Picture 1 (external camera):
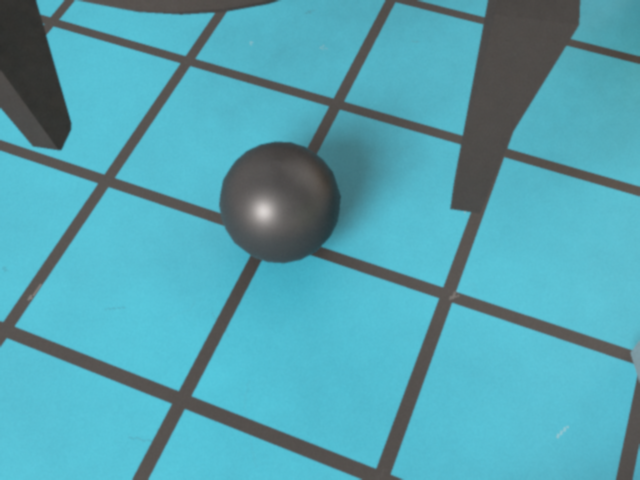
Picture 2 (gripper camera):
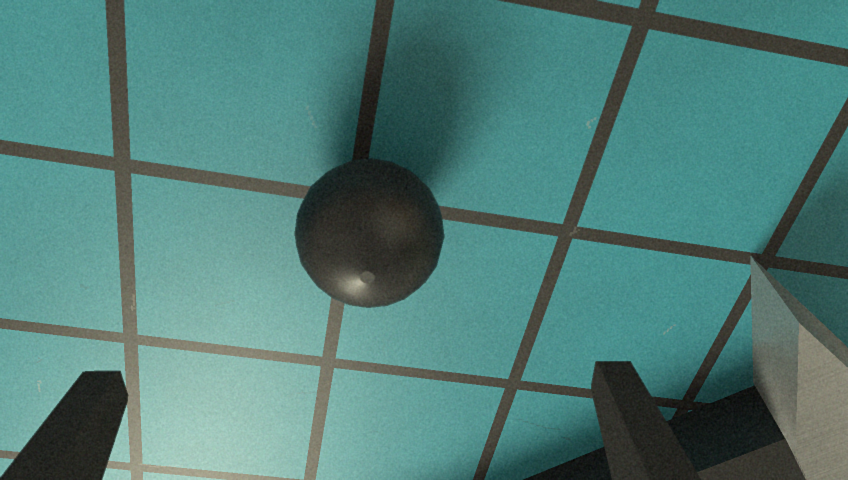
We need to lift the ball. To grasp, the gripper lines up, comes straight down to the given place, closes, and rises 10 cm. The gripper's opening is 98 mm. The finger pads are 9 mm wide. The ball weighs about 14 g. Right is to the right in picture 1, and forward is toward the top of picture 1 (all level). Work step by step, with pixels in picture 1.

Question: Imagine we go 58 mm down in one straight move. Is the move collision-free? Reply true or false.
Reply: Path of the gripper's tip: (253, 167) to (270, 282)
Height above the table: 52 mm to -6 mm
After 52 mm, a finger hits the table at (429, 310).
Answer: false
